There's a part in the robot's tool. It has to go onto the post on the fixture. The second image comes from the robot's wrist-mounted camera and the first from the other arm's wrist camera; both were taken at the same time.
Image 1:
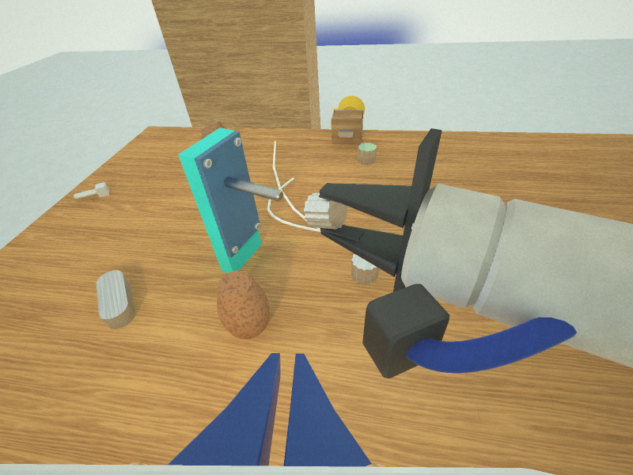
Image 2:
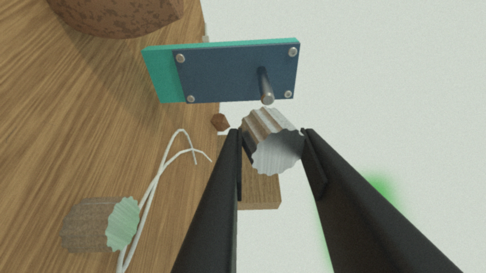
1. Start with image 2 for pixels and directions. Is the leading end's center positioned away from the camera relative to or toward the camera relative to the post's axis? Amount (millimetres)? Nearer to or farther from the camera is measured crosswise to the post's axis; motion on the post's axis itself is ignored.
away, 0.4 mm

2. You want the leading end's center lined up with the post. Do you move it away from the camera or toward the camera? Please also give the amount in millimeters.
toward, 0.4 mm

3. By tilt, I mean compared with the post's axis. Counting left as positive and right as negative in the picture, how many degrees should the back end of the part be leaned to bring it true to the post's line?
18°

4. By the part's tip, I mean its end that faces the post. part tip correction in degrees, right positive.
18

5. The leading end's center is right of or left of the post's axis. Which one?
left
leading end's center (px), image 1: (314, 210)
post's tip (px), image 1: (281, 196)
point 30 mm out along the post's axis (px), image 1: (318, 206)
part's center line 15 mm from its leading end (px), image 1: (332, 210)
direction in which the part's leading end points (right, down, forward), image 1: [-0.80, -0.08, 0.59]
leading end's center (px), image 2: (261, 128)
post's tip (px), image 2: (267, 100)
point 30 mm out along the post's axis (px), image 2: (274, 131)
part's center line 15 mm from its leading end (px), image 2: (274, 147)
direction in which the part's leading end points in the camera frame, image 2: [-0.29, -0.55, 0.78]
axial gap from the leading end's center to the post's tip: 25.8 mm
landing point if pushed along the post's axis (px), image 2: (257, 102)
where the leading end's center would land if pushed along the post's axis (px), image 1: (283, 201)

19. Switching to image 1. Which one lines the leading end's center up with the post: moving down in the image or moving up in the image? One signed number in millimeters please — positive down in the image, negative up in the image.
-3.4

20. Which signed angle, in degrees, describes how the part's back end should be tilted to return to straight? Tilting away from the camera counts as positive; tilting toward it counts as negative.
+14°
